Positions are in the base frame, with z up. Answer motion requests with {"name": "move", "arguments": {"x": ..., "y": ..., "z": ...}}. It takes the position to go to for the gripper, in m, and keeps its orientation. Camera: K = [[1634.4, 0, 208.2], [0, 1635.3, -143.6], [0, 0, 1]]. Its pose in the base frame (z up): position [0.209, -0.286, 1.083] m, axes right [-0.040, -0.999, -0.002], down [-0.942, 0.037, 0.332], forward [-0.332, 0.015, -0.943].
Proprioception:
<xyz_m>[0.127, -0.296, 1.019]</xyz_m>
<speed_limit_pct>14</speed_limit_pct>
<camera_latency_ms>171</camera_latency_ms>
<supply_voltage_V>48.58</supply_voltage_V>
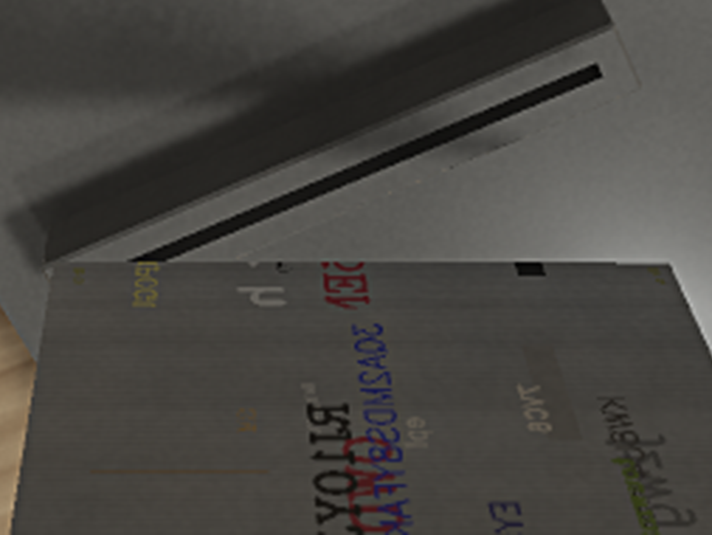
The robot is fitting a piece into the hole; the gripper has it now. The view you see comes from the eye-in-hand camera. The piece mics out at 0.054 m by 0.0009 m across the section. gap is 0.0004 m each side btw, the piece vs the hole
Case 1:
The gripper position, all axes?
[0.127, -0.296, 1.019]
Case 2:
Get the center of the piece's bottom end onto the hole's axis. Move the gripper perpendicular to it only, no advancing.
{"name": "move", "arguments": {"x": 0.127, "y": -0.295, "z": 1.019}}
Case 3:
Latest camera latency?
171 ms
